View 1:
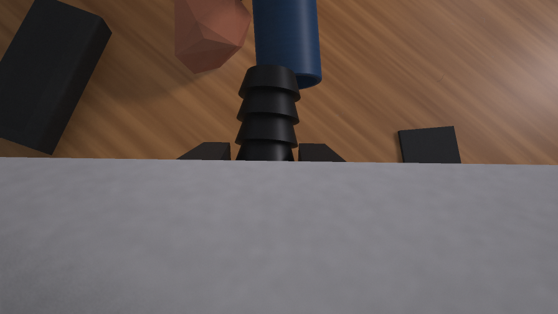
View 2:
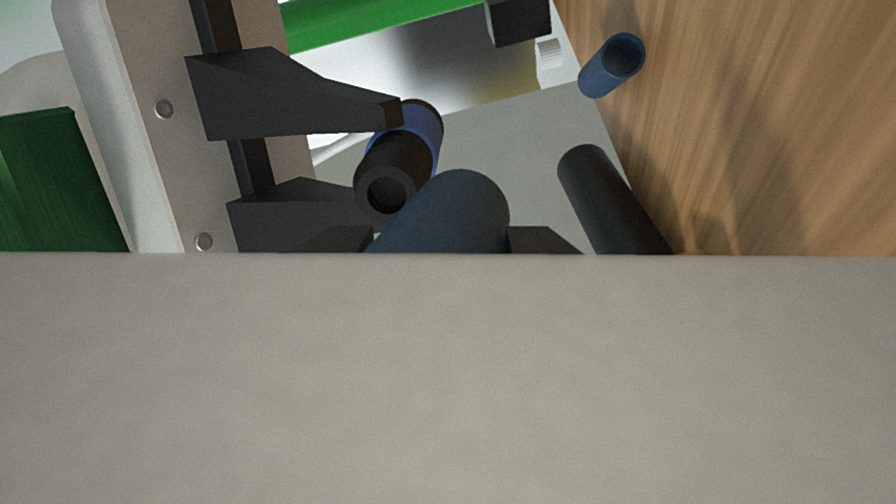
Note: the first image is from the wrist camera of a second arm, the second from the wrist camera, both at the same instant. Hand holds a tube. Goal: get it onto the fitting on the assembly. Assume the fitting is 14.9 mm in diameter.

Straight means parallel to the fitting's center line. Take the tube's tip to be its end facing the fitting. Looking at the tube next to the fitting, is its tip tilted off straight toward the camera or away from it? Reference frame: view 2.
Its tip is tilted off away from the camera.

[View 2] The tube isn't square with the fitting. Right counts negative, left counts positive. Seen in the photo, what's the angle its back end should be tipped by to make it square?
-7°

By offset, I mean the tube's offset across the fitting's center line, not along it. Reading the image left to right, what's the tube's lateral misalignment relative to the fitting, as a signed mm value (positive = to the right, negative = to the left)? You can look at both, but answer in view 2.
+14.3 mm

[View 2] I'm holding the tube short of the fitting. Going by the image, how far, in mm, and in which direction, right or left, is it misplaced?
14.3 mm, right

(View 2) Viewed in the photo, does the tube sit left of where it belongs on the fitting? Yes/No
No
